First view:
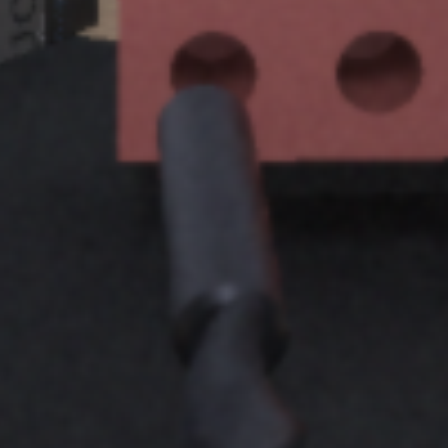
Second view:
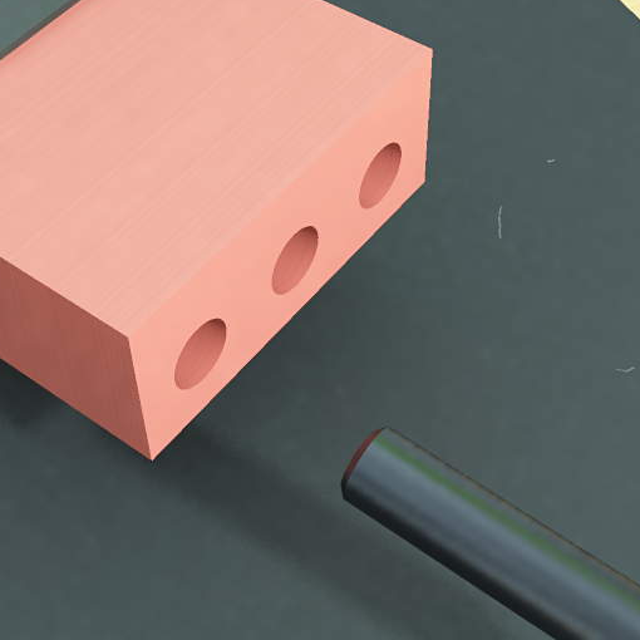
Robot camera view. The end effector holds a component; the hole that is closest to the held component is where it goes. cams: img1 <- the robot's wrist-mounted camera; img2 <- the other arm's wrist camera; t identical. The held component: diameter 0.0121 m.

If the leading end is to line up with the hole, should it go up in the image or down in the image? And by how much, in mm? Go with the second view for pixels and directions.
0.7 mm up

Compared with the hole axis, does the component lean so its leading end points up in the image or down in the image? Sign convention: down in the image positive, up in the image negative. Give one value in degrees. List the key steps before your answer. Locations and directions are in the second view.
Leading end at (359, 458)
30 mm back along its center line: (547, 580)
If it were straight, that would be at (546, 574)
The difference has a component of 4.3 px down in the image
At about 7.6 px/mm, that's 4.3 / 7.6 = 0.6 mm
Its tail end leans asin(0.6 / 30) = 1° that way, so its leading end points up in the image
=> -1

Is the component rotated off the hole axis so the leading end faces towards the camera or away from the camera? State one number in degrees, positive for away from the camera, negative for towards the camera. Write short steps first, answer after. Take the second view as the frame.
If it were straight, the component would be seen about 72° from end-on
It's seen about 79° from end-on
Its tail end leans 79 - 72 = 7° away from the camera, so its leading end points towards the camera
=> -7

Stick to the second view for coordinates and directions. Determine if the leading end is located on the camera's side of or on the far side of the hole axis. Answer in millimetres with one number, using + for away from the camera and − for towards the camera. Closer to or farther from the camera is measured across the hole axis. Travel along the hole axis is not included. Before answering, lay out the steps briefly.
The second view: leading end at (359, 458), hole at (200, 354)
The first view: leading end at (203, 125), hole at (213, 73)
Let g be the gap along the axis, d the offset away from the second view's camera, and s the offset downward in the second view
s ≈ 0.7 mm
In the second view it looks 26.7 mm out along the axis: 0.9 g + 0.44 d = 26.7
In the first view it looks 6.5 mm out along the axis: 0.26 g + 0.87 d + 0.43 s = 6.5
Solving: g = 30.7 mm, d = -2.0 mm
=> -2.0
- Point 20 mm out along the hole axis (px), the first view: (215, 112)
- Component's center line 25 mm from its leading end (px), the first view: (214, 209)
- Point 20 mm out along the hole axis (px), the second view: (306, 419)
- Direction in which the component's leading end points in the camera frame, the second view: [-0.80, -0.49, 0.33]
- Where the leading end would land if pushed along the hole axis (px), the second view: (193, 355)
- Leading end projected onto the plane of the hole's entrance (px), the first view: (202, 64)
